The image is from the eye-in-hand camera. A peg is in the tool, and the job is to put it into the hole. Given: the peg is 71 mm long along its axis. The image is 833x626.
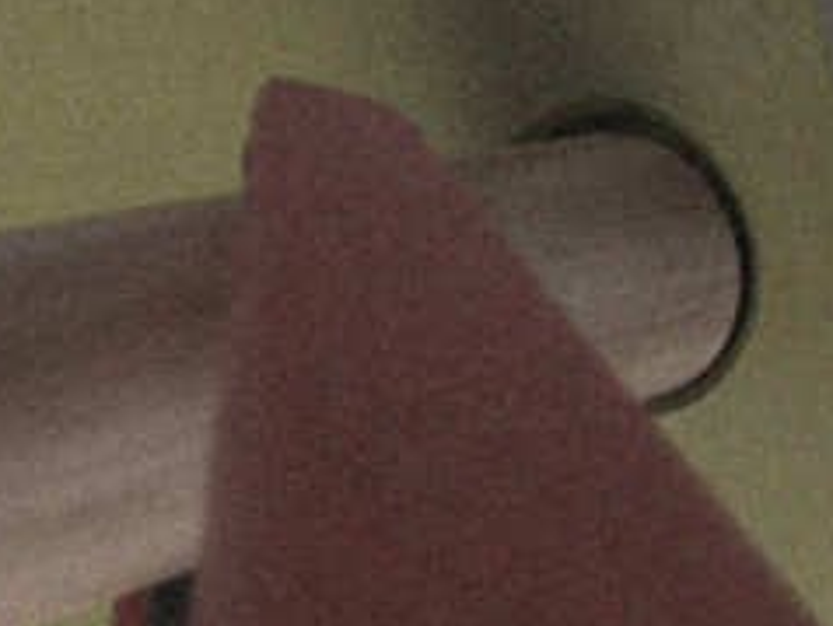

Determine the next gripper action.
It's lined up and straight, so push it straight in.
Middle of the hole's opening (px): [611, 257]
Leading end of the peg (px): [616, 264]
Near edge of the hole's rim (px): [739, 224]
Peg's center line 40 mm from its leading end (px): [168, 380]
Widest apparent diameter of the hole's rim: 295 px
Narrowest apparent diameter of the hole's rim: 250 px
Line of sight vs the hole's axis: 31.4°
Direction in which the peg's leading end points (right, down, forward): [0.68, -0.03, 0.73]
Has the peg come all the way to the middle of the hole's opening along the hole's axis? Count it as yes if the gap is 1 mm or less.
Yes
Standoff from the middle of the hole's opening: 0.1 mm
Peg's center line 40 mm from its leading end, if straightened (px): [168, 380]
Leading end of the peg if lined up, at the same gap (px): [609, 257]
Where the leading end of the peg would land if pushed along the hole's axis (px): [617, 264]
